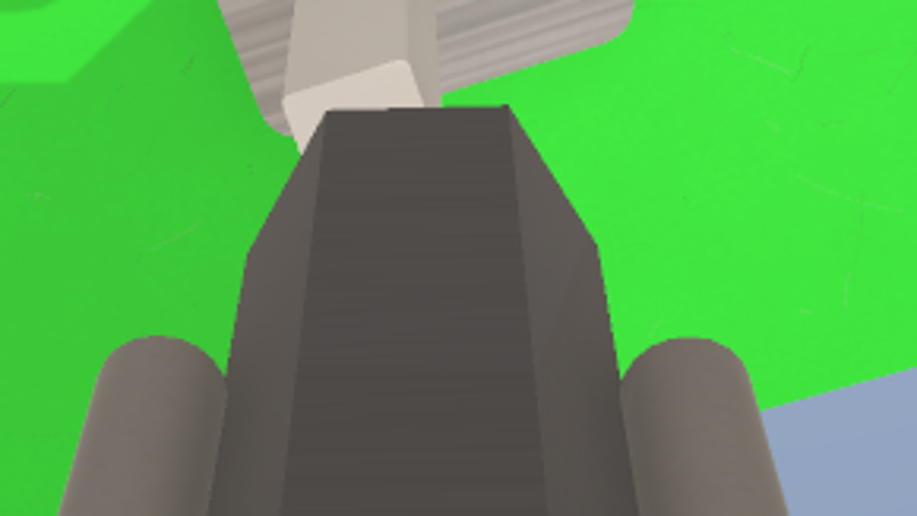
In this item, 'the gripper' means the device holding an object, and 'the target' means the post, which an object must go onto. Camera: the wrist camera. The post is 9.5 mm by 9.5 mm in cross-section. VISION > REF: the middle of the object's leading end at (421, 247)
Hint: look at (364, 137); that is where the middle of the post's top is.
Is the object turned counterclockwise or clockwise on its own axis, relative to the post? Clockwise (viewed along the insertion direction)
Clockwise

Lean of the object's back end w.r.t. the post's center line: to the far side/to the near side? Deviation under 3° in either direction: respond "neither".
neither

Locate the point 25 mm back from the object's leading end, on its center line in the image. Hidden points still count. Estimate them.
(420, 458)

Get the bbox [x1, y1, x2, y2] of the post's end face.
[279, 56, 448, 214]

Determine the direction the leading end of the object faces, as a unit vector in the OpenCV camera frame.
[0.02, -0.49, 0.87]

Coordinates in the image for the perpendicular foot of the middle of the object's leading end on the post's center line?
(361, 249)

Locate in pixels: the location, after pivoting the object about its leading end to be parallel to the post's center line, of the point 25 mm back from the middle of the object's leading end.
(428, 451)

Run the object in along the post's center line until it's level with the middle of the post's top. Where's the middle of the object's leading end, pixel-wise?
(417, 136)

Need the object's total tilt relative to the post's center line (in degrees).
1°
